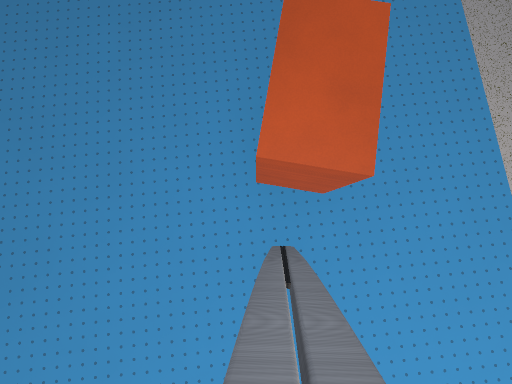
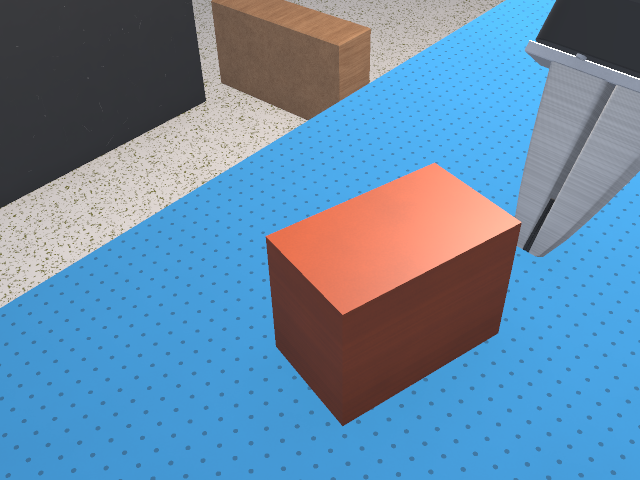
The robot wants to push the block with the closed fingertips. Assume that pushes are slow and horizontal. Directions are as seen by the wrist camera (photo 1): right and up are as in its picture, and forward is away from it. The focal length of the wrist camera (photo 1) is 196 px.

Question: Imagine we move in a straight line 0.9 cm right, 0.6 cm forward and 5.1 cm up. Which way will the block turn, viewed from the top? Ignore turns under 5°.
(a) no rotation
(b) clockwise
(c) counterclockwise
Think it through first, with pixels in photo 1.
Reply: The push goes from (282, 248) to (293, 175).
In photo 1, it goes mostly up.
The center of mass is at (308, 112). Projected to the push's height, it's at (300, 129).
The push's line passes through the center of mass.
Pushing up, through the center of mass, slides it with almost no turn.
Answer: a

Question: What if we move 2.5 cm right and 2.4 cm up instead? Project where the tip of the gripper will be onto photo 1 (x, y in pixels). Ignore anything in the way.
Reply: (317, 213)

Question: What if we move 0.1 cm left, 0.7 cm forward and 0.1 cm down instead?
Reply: (279, 246)

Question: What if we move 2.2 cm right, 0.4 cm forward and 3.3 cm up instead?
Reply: (312, 200)

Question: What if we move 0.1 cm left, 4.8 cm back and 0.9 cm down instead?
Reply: (294, 297)
